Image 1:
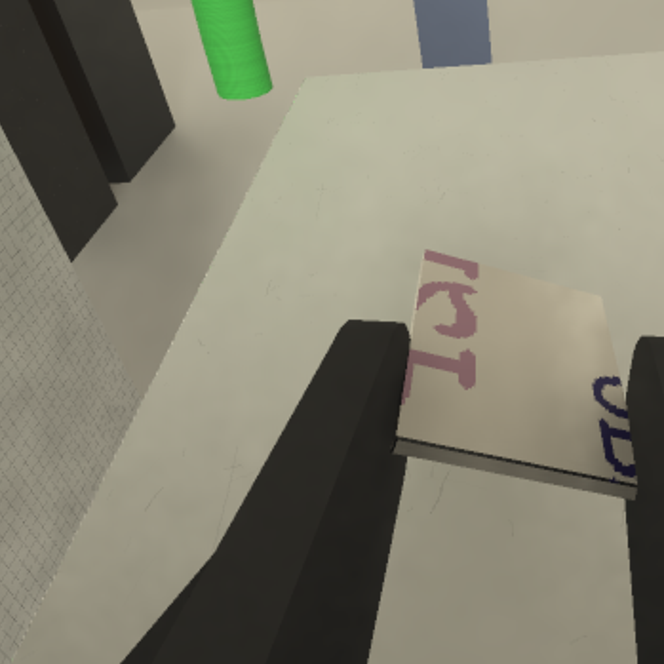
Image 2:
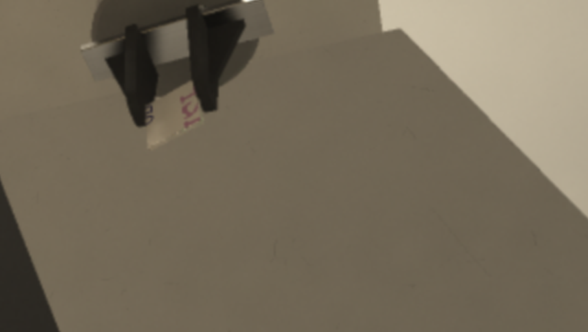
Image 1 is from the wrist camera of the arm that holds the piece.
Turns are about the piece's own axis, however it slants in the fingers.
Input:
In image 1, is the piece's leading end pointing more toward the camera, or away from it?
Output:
away
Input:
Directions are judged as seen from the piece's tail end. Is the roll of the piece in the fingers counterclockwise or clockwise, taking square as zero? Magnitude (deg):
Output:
17° clockwise
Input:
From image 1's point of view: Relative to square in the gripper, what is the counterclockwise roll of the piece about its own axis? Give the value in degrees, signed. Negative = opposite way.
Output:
-17
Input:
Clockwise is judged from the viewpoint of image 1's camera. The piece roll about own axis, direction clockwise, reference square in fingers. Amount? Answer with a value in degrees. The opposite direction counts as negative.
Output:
17
